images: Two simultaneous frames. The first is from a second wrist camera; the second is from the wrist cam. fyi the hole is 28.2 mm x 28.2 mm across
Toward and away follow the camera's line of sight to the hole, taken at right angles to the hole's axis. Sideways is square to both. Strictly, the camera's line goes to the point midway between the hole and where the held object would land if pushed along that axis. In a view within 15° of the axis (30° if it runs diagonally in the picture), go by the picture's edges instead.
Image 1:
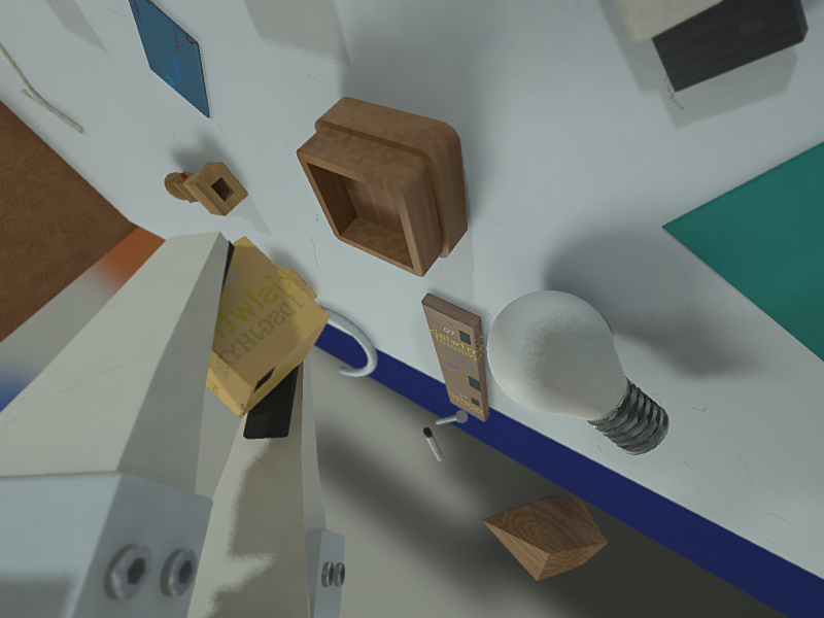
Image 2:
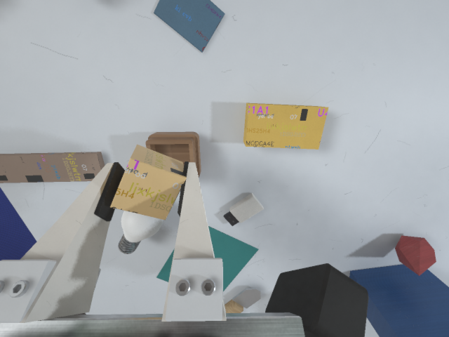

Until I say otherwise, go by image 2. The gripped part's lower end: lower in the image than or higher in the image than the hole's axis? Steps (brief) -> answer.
Leading end at [152, 173], hole at [171, 162]
Gap along the axis ≈ 30.5 mm
Pushed straight in, it lands at [167, 157]
Its miss has a component of 5.3 px toward the top of the picture
Scale that way ≈ 1.27 px/mm
Offset = 5.3 / 1.27 = 4.2 mm
Final answer: Higher

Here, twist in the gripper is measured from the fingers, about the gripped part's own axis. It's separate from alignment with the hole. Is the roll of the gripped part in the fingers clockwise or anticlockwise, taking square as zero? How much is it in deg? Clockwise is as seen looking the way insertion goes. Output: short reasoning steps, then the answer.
Across its leading end, its midline runs from [128, 165] to [173, 180]
Square in the fingers, that would run from [127, 176] to [175, 170]
So it's rolled about 30° clockwise
Final answer: 30° clockwise

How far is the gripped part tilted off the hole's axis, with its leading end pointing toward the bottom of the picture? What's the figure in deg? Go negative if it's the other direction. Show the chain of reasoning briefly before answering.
Leading end at [152, 173]
20 mm back along its center line: [149, 189]
If it were straight, that would be at [137, 189]
The difference has a component of 1.4 px toward the bottom of the picture
At about 1.83 px/mm, that's 1.4 / 1.83 = 0.8 mm
Its rear end leans asin(0.8 / 20) = 2° that way, so its leading end points toward the top of the picture
Final answer: -2

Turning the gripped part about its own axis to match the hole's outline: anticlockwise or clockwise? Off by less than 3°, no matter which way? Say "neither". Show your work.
Across its leading end, its midline runs from [128, 165] to [173, 180]
Matched to the hole, that would run from [127, 175] to [175, 170]
So it's rolled about 29° clockwise
Final answer: Anticlockwise
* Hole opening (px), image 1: [362, 218]
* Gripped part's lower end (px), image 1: [279, 302]
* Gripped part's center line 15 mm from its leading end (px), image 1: [230, 339]
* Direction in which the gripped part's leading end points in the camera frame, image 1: [0.55, -0.57, 0.61]
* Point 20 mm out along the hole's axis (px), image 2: [163, 172]
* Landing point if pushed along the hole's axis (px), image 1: [353, 220]

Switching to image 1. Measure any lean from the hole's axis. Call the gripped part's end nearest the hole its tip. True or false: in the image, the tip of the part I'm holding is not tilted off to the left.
True

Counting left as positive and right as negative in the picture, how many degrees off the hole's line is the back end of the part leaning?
9°

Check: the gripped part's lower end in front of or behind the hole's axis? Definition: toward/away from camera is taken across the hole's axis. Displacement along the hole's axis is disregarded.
Behind
